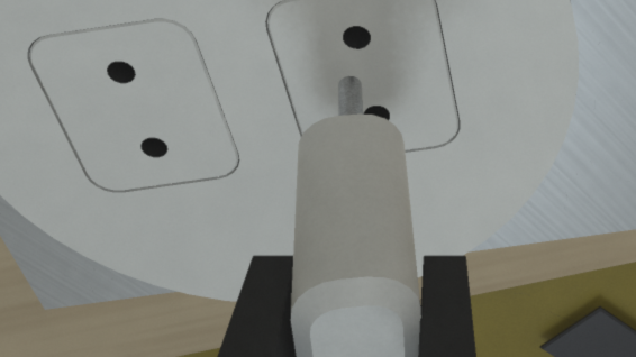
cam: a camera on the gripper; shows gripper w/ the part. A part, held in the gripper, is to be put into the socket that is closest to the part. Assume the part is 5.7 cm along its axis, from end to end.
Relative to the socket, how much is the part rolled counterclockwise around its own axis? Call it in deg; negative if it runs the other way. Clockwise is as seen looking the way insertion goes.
-8

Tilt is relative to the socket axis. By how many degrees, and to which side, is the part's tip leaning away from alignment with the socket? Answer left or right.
4 degrees, left

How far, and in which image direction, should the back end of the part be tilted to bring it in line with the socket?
4° to the left

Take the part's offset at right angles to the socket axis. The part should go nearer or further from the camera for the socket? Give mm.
Nearer, 6.6 mm.

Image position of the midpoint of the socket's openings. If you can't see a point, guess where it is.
(367, 77)

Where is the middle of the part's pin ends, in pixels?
(353, 123)

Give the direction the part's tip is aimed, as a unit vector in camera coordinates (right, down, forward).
[-0.12, -0.55, 0.83]

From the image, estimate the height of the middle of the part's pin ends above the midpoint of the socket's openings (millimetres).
6.1

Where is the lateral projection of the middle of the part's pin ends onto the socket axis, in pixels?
(365, 97)

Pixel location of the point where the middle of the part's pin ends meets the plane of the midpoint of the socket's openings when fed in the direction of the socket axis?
(355, 103)

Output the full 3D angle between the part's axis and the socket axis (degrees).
4
